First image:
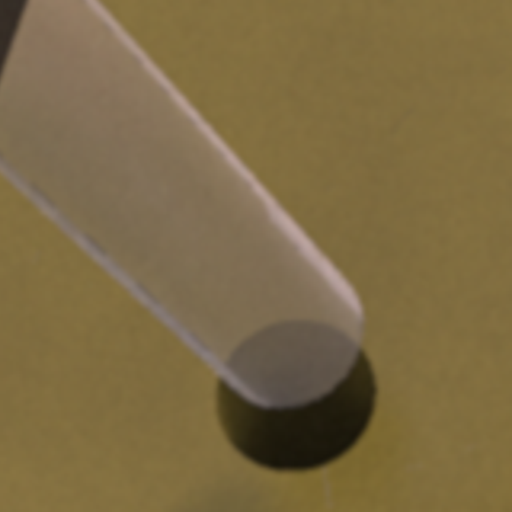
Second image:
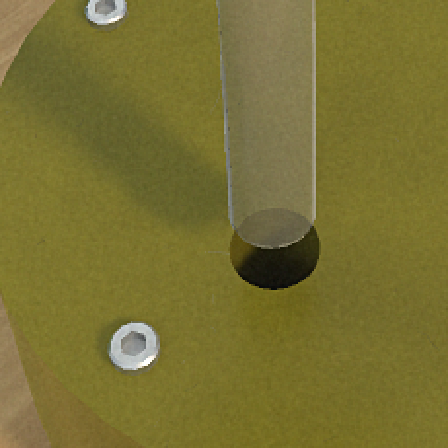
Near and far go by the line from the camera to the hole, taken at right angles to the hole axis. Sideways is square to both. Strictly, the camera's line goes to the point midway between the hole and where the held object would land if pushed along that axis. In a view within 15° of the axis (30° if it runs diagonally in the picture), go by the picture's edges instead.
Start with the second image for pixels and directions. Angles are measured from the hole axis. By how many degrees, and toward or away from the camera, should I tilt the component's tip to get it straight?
9 degrees, away from the camera.

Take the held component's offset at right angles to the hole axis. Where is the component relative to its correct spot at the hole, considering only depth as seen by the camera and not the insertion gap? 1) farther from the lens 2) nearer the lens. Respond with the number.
2

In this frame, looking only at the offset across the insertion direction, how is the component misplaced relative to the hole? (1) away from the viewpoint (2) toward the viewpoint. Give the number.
2

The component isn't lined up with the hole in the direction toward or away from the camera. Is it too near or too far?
Too near
